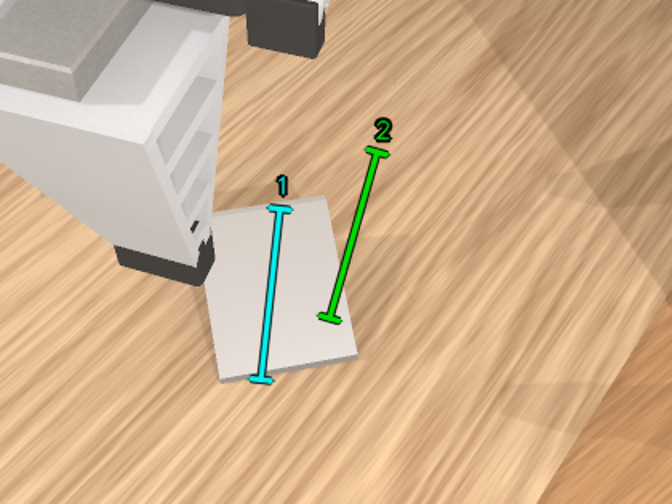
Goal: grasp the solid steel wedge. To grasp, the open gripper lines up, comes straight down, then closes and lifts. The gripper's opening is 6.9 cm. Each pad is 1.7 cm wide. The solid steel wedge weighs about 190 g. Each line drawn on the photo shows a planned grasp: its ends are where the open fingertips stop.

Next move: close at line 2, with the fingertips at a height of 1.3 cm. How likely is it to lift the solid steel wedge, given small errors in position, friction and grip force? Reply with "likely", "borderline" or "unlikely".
unlikely
